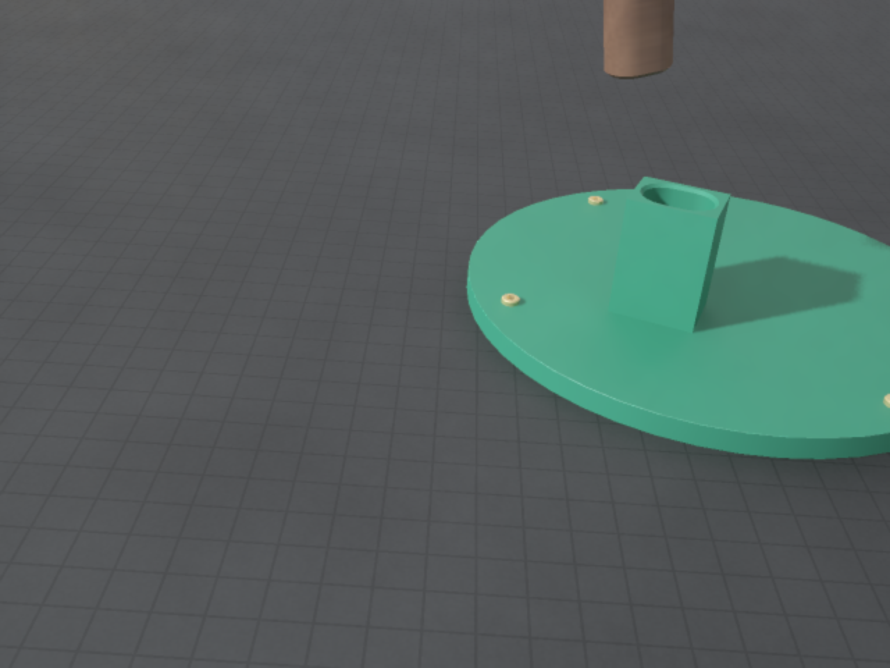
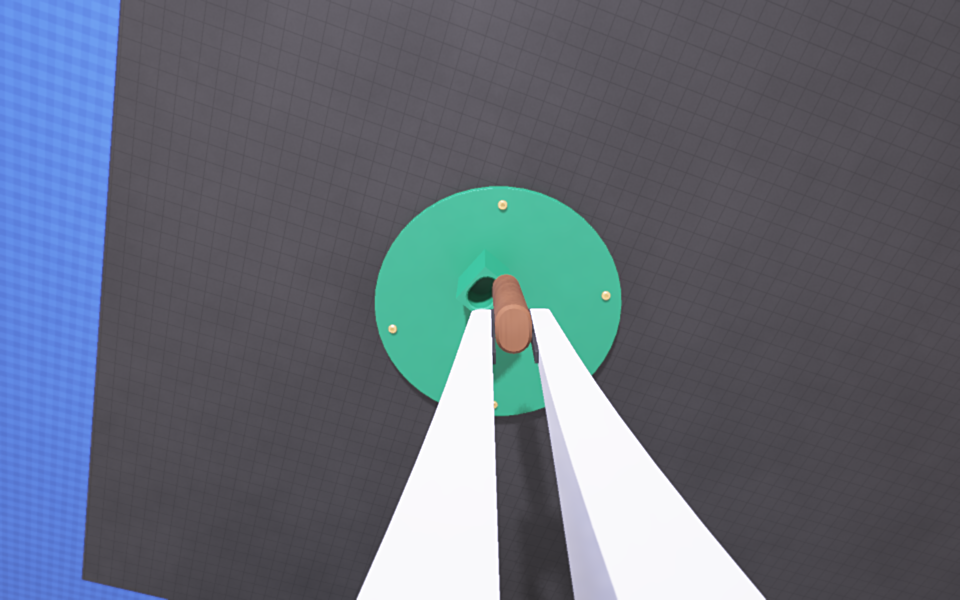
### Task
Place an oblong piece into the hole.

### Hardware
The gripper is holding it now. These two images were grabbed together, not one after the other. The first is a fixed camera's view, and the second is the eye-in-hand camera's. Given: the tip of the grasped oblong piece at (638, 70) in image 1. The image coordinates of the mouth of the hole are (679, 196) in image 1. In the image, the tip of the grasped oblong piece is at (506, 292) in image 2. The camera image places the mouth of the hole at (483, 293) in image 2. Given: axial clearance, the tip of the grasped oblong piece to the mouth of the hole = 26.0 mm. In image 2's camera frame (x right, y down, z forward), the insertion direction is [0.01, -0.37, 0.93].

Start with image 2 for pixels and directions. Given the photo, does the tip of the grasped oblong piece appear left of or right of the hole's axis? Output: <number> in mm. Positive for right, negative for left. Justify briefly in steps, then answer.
Tip at (506, 292), hole at (483, 293)
Gap along the axis ≈ 26.0 mm
Pushed straight in, it lands at (503, 271)
Its miss has a component of 21.2 px right
Scale that way ≈ 2.26 px/mm
Offset = 21.2 / 2.26 = 9.4 mm
So: 9.4
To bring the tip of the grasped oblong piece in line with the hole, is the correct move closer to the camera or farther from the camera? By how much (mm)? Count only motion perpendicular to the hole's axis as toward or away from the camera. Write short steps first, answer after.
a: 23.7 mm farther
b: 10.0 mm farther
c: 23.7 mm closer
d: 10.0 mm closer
Image 2: tip at (506, 292), hole at (483, 293)
Image 1: tip at (638, 70), hole at (679, 196)
Let g be the gap along the axis, d the offset away from image 2's camera, and s the offset to the right in image 2
s ≈ 9.4 mm
In image 2 it looks -0.4 mm out along the axis: 0.36 g + 0.93 d - 0.05 s = -0.4
In image 1 it looks 24.9 mm out along the axis: 0.93 g + 0.21 d + 0.29 s = 24.9
Solving: g = 26.1 mm, d = -10.0 mm
So: b
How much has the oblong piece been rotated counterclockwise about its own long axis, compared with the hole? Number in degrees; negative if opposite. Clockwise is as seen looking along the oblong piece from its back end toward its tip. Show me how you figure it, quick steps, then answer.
Across its tip, its midline runs from (495, 292) to (517, 292)
Matched to the hole, that would run from (497, 285) to (514, 299)
So it's rolled about 42° counterclockwise
So: 42
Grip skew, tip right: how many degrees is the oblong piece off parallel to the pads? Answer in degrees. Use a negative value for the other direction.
0
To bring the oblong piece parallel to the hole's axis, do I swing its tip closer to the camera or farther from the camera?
closer
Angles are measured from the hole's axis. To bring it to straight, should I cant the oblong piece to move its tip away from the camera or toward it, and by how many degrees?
Tip toward the camera, 10°
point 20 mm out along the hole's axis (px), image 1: (696, 109)
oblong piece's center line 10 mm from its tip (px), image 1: (638, 23)
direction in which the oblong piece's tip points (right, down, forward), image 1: [0.10, 0.83, 0.55]
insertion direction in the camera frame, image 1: [-0.06, 0.86, 0.51]
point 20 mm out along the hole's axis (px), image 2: (483, 311)
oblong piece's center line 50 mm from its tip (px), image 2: (512, 325)
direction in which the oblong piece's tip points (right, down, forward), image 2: [0.01, -0.21, 0.98]
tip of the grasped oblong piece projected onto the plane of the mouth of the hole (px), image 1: (619, 184)
